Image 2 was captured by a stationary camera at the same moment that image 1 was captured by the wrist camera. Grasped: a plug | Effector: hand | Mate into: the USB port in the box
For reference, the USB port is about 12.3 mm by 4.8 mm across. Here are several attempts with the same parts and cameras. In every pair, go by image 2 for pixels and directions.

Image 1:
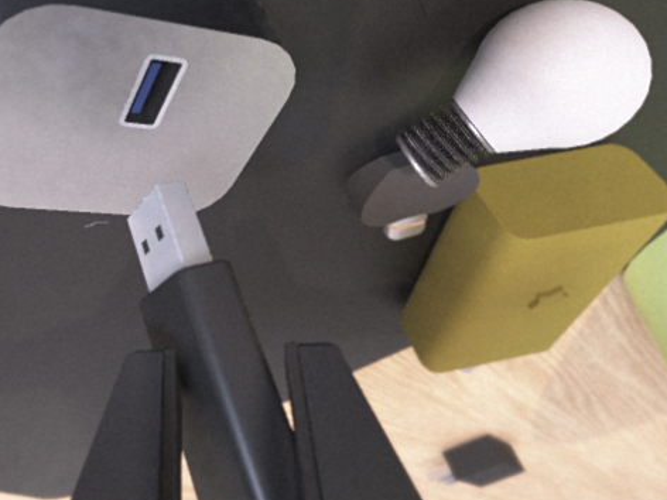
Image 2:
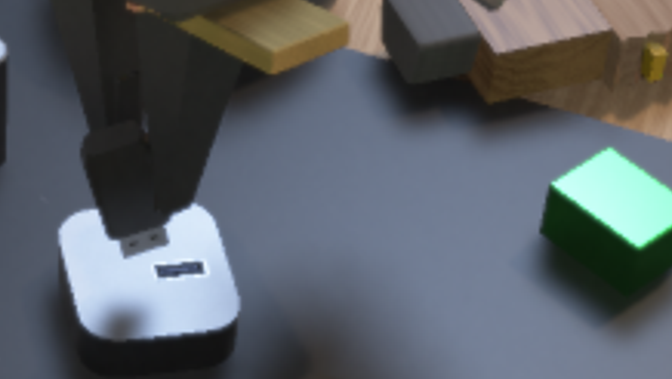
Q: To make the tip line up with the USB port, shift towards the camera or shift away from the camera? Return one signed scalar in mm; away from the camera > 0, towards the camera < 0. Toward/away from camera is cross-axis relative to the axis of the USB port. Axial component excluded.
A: +4
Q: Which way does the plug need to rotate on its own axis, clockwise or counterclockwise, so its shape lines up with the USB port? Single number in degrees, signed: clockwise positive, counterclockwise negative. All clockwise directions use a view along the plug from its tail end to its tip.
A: +2.8
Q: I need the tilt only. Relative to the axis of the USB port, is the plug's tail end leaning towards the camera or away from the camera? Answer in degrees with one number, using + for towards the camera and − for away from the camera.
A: +16.0
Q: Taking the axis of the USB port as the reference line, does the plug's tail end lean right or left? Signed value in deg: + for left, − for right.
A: +10.6
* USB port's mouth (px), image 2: (180, 269)

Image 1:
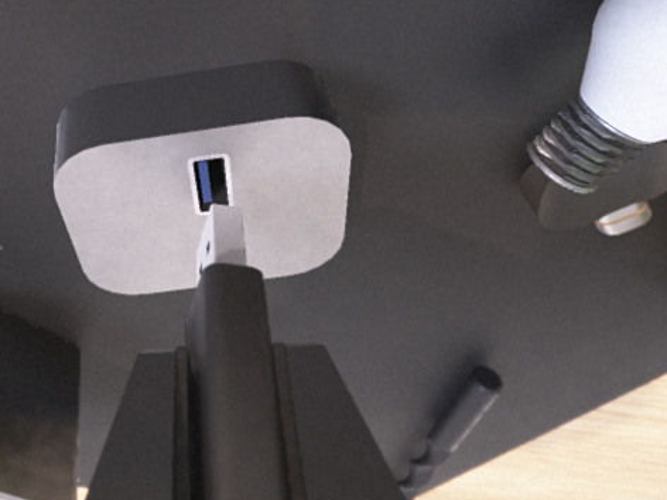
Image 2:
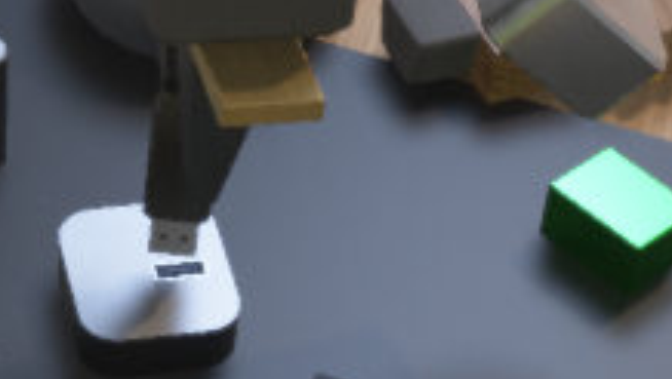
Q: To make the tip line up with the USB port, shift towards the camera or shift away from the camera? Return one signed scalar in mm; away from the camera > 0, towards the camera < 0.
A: 0
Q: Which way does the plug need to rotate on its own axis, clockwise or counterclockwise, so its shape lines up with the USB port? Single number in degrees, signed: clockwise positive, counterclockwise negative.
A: -16.8
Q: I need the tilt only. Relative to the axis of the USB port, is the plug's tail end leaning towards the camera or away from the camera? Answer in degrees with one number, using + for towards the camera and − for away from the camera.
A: -5.4
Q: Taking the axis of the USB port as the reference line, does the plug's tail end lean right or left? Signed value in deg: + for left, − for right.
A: -1.8
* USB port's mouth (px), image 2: (180, 269)

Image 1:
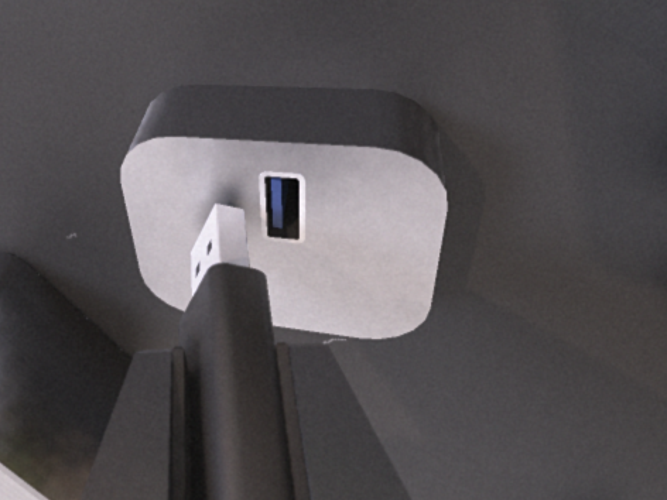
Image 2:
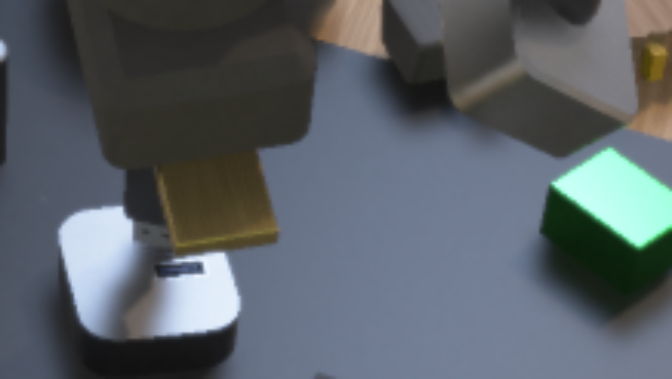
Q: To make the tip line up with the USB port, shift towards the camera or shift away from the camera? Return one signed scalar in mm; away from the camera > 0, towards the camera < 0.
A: -8
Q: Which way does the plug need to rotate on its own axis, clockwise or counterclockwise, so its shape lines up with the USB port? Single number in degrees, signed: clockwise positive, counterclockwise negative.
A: -23.7
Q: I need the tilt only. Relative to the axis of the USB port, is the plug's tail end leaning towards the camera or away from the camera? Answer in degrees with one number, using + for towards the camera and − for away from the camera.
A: +13.5
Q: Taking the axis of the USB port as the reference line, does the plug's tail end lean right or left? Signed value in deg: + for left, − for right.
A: +0.9
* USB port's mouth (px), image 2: (180, 269)

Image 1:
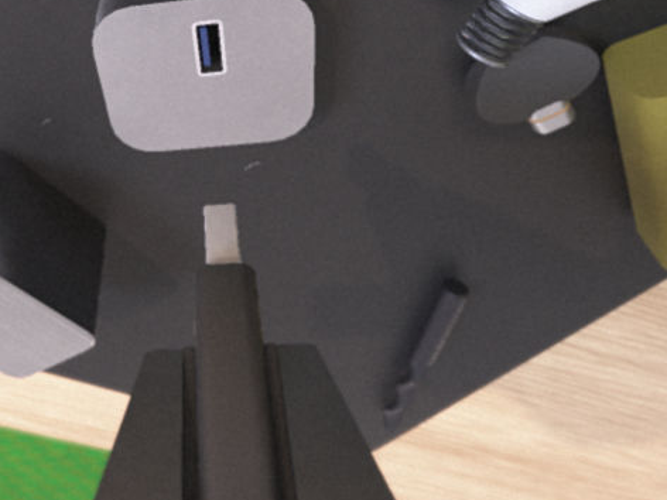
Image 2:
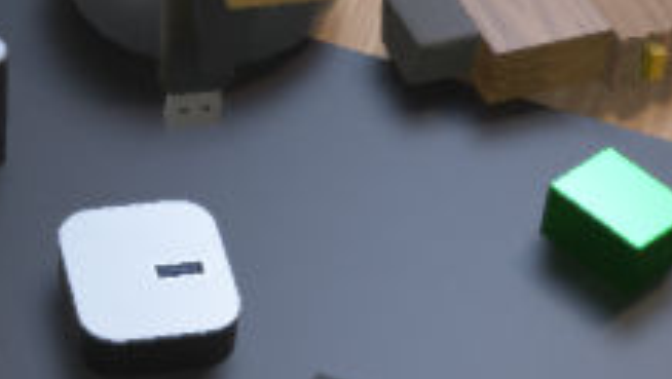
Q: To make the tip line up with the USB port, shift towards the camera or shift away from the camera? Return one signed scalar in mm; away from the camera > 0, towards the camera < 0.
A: 0
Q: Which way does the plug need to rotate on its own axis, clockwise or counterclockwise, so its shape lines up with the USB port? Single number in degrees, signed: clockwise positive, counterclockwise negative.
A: 0.0
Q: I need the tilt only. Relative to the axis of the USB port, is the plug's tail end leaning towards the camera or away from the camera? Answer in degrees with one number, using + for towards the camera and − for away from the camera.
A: 0.0
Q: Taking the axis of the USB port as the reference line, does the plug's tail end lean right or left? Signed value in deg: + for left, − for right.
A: 0.0
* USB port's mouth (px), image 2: (180, 269)

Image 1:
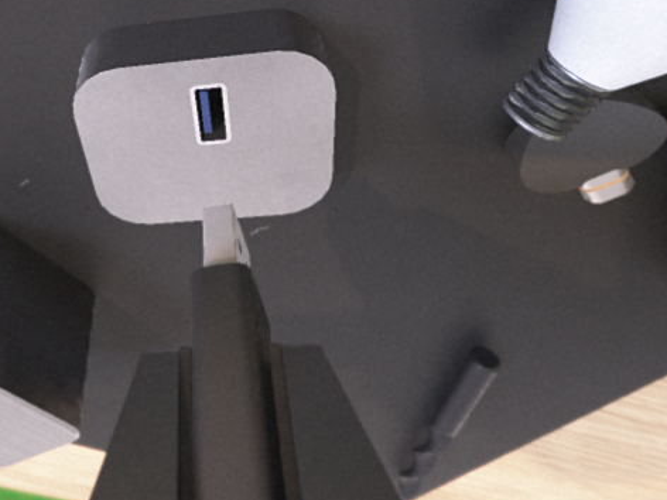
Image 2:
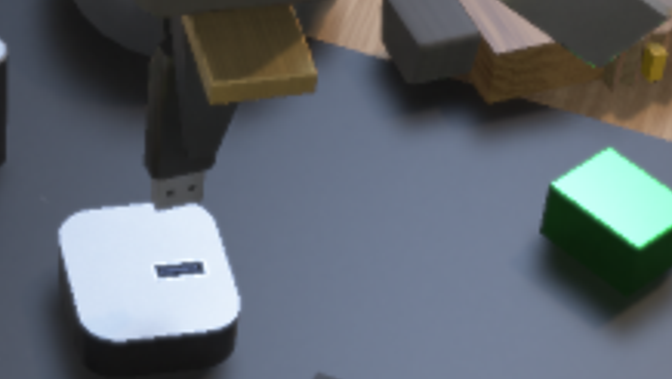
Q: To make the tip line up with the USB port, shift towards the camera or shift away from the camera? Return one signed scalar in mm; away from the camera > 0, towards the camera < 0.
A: +2
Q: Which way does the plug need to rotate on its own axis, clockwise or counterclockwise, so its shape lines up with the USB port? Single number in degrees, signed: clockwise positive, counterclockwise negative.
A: +8.7
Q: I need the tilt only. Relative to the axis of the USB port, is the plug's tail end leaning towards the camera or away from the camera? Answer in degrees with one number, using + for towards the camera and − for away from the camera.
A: -0.3
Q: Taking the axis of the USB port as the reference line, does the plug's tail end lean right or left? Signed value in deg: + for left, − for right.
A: -0.1
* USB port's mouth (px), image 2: (180, 269)

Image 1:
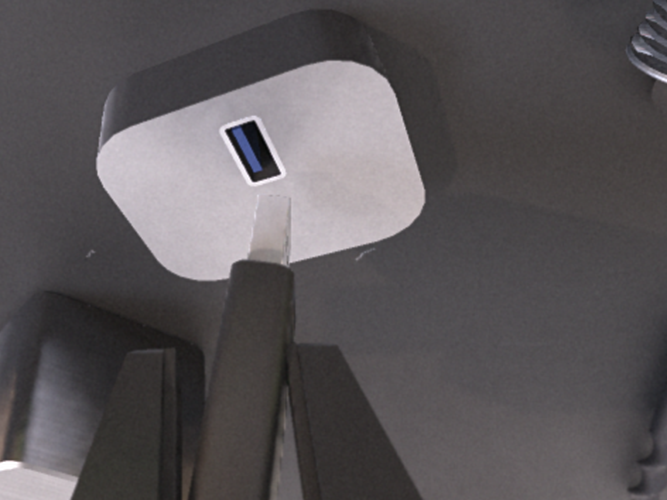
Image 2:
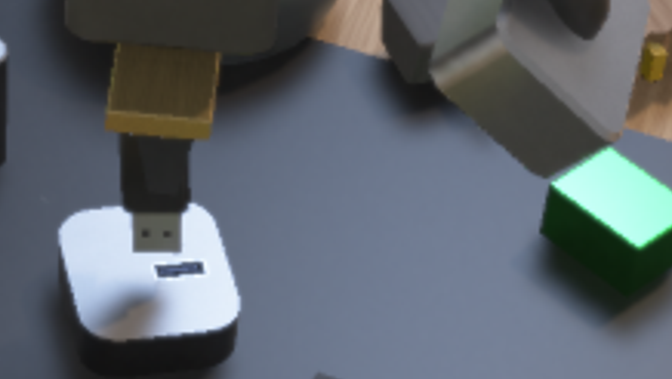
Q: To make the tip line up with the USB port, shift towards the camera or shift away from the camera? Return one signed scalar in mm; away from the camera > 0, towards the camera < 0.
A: +2
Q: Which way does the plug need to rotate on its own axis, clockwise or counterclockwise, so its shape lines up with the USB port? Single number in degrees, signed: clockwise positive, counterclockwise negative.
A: -17.2
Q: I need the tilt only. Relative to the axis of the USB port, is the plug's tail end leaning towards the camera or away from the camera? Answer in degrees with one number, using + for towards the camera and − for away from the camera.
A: -13.6
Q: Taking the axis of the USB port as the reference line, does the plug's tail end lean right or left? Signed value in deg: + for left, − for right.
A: +5.2
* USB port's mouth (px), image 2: (180, 269)
